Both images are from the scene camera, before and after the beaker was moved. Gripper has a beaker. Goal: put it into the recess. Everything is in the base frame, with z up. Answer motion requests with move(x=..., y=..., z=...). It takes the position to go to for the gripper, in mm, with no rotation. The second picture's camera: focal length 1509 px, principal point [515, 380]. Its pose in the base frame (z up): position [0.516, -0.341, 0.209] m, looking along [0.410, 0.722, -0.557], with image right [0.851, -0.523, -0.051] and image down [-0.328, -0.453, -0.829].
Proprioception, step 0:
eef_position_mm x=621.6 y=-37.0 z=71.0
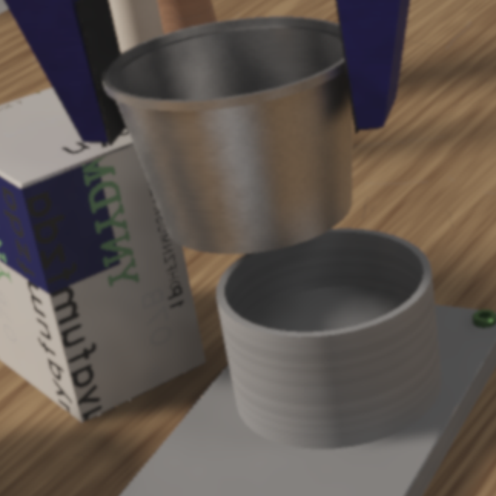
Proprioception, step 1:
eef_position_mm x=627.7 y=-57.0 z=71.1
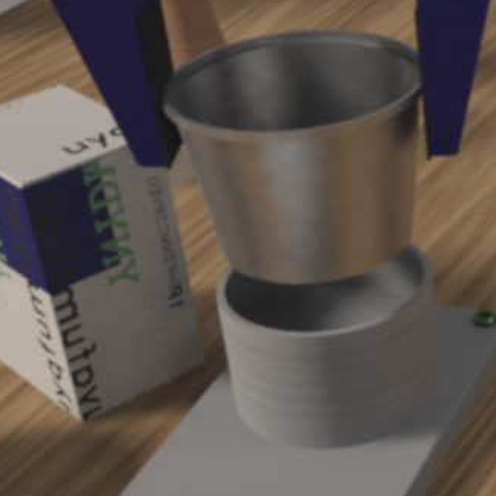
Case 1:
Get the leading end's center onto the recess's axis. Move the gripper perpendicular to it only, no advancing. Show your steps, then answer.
Now at x=627.7 y=-57.0 z=71.1
Move by x=-0.1 y=-0.6 z=0.0
x: 627.7 - 0.1 = 627.6
y: -57.0 - 0.6 = -57.6
z: 71.1 + 0.0 = 71.1
Final answer: move(x=627.6, y=-57.6, z=71.1)
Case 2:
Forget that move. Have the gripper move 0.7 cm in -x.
move(x=620.7, y=-57.0, z=71.1)
